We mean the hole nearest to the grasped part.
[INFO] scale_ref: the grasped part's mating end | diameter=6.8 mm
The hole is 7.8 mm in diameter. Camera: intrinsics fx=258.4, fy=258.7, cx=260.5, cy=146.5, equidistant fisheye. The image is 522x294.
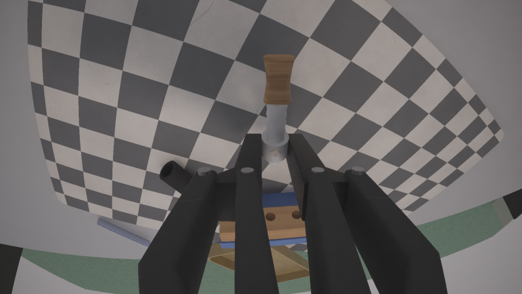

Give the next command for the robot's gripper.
Move the grasped part 1.7 mm nearer to the camera. Then slide it straight in.
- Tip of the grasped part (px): [273, 161]
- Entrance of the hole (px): [270, 216]
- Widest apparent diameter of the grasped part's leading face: 12 px
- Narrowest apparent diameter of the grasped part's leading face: 9 px
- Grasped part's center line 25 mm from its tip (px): [275, 130]
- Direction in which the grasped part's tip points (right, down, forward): [0.00, 0.68, 0.73]
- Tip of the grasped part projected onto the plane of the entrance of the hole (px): [270, 214]
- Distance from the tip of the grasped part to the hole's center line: 1.7 mm
